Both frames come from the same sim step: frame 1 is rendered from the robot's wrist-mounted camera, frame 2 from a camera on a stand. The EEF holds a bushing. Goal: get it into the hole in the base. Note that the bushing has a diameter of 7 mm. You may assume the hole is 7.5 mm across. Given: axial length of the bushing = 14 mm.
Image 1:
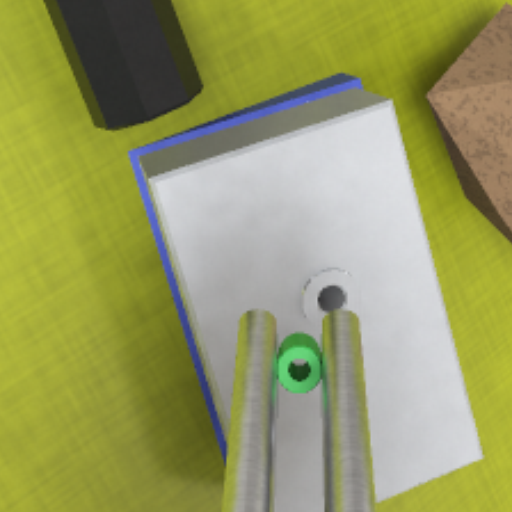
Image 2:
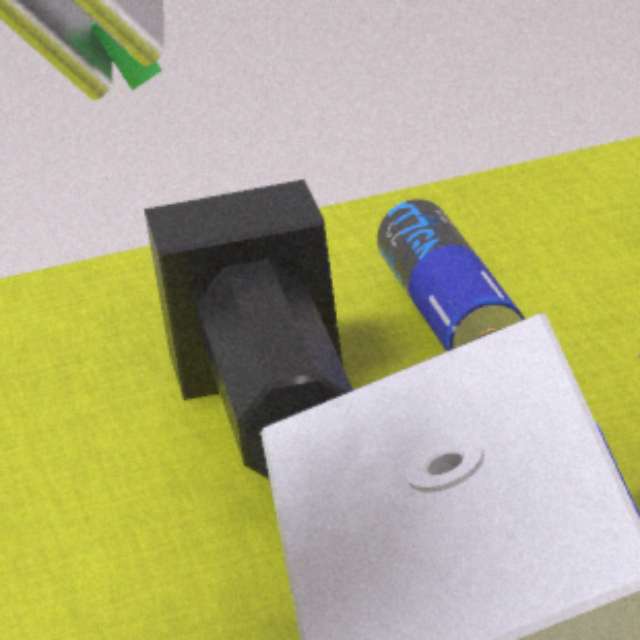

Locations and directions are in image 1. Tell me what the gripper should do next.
Tilt the bushing's back end 14° to the right and 13° toward the bottom of the picture, pivoting on its tip. Shift the bushing 31.1 mm to the right and 21.6 mm toward the bottom of the picture. Then push it straight in.
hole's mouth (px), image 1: (332,299)
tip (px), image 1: (299,354)
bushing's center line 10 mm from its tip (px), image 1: (299,364)
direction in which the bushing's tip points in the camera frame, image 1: [0.00, 0.11, 0.99]
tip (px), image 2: (147,80)
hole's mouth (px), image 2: (443,461)
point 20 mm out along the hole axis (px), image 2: (408,380)
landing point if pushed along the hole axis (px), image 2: (315,437)
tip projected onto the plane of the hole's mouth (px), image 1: (214,227)
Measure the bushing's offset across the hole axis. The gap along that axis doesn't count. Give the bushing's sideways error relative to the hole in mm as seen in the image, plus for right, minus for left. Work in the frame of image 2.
-21.8 mm
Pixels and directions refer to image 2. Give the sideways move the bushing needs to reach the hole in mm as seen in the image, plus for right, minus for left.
+21.8 mm
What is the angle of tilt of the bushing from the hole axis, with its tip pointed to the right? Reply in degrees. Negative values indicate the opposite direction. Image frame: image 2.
9
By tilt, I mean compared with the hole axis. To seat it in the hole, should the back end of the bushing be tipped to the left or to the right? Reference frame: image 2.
right
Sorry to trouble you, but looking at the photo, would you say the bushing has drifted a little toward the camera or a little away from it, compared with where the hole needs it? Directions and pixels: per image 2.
away
